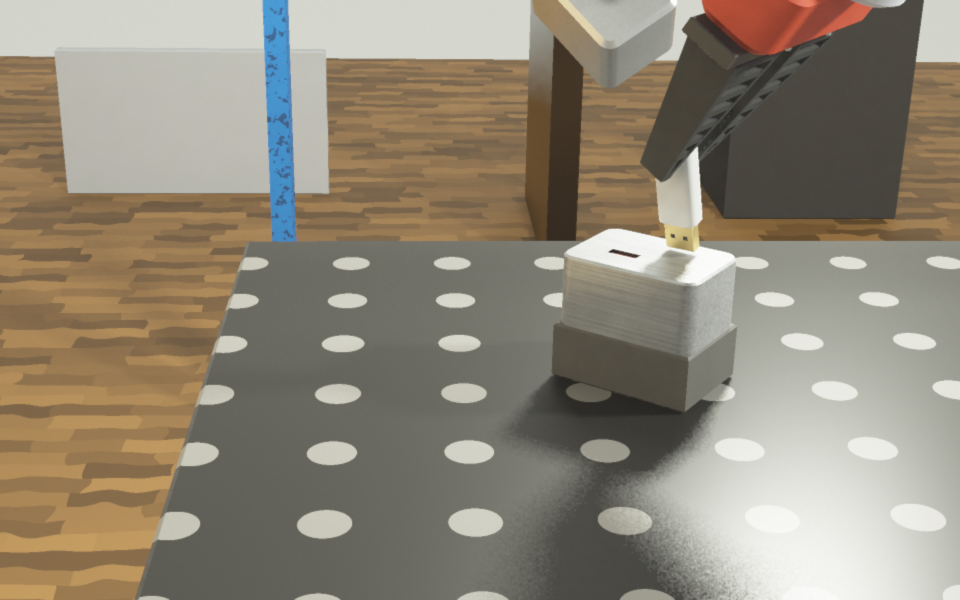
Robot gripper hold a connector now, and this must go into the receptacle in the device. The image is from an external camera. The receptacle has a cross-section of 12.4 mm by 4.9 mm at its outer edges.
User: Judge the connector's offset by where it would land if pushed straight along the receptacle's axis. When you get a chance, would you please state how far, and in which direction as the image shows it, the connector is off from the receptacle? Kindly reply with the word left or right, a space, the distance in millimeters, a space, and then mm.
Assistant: right 22.0 mm
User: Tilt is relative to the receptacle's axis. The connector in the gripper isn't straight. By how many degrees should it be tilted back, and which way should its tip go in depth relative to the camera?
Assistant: 12.8°, tip toward the camera
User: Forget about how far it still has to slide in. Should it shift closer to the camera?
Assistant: Yes
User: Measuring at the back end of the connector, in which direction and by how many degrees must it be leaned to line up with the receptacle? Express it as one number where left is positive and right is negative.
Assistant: -7.7°
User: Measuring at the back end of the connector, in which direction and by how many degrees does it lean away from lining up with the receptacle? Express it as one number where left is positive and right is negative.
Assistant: +7.7°
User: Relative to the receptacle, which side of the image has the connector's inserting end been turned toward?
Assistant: Right
